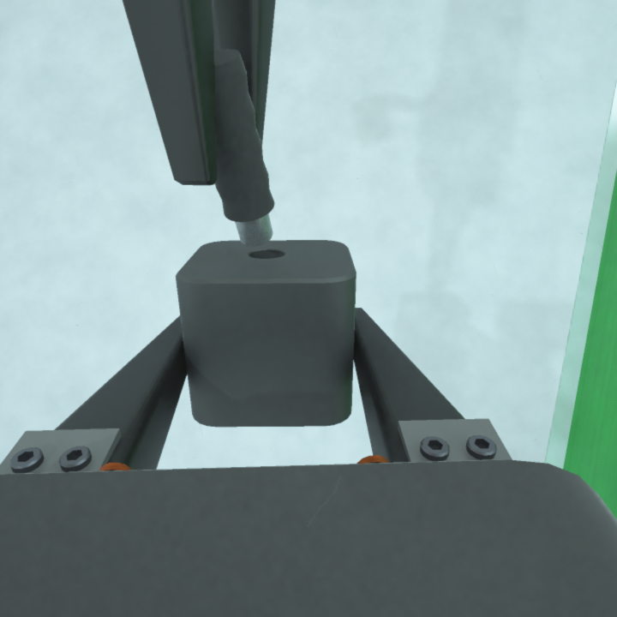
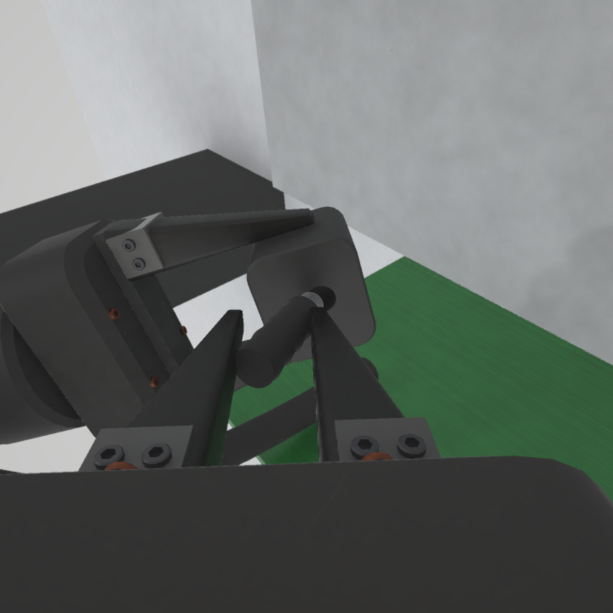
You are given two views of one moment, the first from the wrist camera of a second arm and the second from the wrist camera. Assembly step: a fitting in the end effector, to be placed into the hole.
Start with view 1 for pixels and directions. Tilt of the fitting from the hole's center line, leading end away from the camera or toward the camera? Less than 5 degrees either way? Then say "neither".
away

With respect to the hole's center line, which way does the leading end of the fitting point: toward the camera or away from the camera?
away

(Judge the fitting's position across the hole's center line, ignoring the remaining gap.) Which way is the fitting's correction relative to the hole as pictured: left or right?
Right

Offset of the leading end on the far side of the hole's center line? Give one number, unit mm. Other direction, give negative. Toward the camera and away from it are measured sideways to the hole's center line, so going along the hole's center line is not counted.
-3.0

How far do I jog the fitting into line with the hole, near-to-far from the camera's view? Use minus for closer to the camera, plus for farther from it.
+3.0 mm
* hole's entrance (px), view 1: (266, 253)
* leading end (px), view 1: (256, 236)
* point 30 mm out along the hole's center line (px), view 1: (262, 140)
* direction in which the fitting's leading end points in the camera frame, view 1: [0.14, 0.71, 0.69]
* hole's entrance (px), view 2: (321, 299)
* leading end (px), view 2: (311, 303)
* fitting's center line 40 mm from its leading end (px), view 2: (260, 360)
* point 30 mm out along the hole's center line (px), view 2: (327, 342)
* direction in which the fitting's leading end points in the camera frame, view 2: [0.36, -0.40, 0.84]
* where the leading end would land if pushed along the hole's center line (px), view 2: (311, 296)
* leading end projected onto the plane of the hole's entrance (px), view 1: (257, 256)

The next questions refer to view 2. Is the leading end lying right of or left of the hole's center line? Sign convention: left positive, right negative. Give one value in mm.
3.6

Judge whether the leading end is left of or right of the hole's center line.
left
